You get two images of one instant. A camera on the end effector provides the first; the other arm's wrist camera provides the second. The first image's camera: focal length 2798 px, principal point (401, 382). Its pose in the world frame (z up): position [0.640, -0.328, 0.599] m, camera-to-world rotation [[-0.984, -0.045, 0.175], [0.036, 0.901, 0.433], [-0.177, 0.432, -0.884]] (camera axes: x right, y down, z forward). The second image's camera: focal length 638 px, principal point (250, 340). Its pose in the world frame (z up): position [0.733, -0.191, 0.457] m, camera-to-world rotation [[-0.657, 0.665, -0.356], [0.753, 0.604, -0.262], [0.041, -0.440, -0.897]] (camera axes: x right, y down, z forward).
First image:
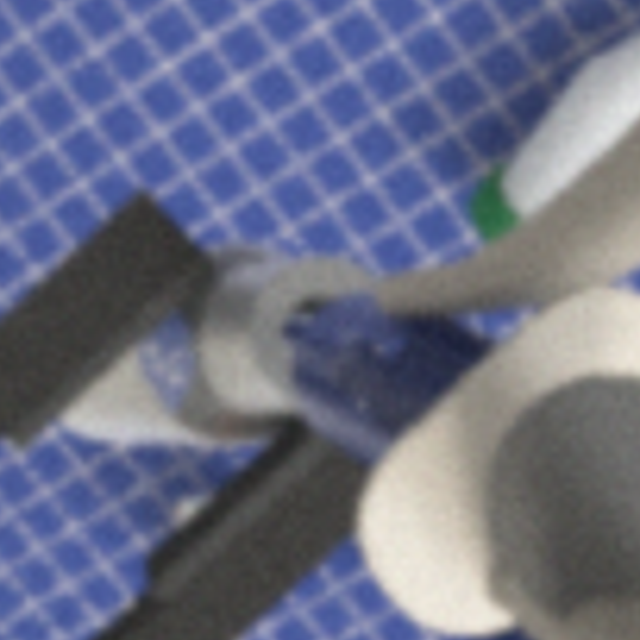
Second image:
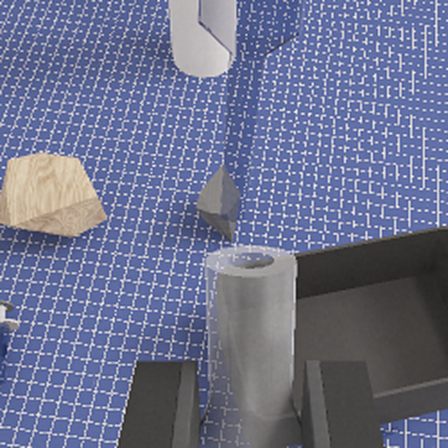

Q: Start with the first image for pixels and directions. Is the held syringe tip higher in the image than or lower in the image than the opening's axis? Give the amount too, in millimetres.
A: 0 mm

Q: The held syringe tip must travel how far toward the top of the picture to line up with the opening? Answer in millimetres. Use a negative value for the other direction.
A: 0

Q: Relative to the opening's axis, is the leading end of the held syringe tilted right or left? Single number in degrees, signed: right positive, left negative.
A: 1

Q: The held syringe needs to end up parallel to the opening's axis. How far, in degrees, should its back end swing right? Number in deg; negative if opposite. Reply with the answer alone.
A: 1

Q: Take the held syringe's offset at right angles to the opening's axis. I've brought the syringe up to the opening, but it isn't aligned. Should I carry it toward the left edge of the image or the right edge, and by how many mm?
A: The right edge, 4 mm

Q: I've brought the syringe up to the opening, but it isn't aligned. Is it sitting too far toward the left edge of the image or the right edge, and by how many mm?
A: The left edge, 4 mm

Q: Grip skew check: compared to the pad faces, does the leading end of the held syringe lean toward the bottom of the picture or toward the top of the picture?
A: up

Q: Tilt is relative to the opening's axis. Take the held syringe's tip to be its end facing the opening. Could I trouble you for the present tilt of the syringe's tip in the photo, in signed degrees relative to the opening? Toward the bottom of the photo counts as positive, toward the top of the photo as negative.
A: -9°
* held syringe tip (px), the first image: (300, 333)
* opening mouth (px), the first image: (325, 332)
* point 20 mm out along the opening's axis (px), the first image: (383, 325)
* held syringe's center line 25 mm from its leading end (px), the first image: (370, 371)
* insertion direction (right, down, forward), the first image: [-0.27, 0.01, 0.96]
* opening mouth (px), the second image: (250, 260)
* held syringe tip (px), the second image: (232, 217)
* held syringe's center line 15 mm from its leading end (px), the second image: (242, 108)
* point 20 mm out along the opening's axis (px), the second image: (250, 123)
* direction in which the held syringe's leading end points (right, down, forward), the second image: [-0.10, 0.83, 0.55]
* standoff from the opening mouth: 8 mm
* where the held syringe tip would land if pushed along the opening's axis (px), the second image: (233, 267)
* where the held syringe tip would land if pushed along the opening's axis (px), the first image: (281, 336)

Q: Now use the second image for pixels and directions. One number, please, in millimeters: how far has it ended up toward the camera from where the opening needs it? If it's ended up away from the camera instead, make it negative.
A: +3 mm

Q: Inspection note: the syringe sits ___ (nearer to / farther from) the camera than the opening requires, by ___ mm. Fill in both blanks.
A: Nearer to, 3 mm

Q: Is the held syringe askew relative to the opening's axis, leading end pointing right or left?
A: left
